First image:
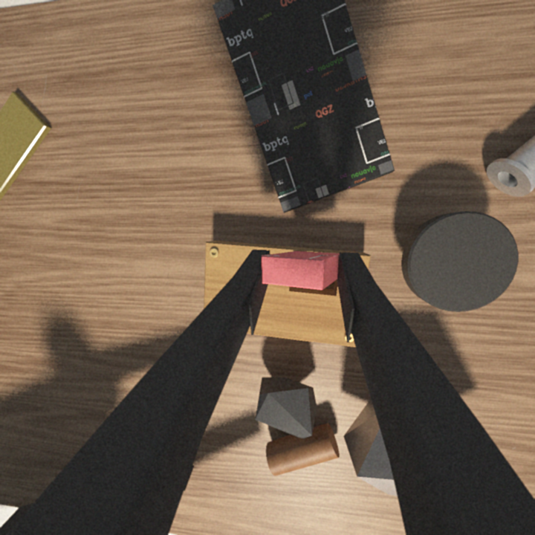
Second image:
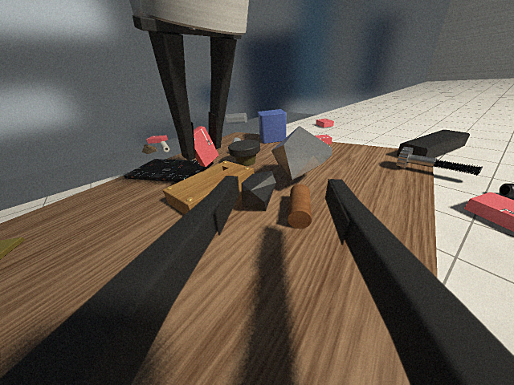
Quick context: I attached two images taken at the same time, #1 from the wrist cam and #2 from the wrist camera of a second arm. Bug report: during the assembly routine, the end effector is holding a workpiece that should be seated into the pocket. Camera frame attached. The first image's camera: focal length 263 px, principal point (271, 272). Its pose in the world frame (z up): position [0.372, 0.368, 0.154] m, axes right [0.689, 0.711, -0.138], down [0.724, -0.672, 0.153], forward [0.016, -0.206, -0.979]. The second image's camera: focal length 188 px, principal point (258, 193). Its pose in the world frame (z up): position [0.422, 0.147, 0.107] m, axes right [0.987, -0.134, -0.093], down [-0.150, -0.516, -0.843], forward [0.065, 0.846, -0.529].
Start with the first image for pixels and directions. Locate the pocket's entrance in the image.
(313, 282)
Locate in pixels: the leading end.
(317, 262)
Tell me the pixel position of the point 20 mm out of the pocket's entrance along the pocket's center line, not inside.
(314, 290)
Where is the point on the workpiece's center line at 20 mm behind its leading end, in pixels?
(305, 267)
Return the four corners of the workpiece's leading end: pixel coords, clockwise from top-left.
(296, 252), (341, 254), (340, 274), (295, 270)
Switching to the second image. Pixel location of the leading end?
(210, 160)
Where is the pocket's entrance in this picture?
(217, 170)
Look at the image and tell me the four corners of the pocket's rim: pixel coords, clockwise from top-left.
(205, 173), (222, 165), (228, 168), (212, 176)
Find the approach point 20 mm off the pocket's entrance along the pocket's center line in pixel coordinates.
(213, 154)
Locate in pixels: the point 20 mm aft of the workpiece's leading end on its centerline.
(201, 146)
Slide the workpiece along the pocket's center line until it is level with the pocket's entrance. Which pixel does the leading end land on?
(212, 168)
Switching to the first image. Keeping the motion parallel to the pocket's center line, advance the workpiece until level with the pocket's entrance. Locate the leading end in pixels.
(317, 260)
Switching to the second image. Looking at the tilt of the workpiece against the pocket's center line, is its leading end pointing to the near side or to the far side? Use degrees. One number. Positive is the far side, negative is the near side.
+9.0
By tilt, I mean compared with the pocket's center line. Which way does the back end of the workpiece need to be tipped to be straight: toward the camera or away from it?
The back end needs to be tipped away from the camera.
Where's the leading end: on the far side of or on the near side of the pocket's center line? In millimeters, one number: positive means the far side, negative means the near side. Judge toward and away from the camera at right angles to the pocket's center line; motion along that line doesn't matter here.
+10.0
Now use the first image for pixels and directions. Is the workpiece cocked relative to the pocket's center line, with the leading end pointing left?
no
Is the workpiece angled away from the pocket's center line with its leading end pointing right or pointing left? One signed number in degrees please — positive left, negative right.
-16.4
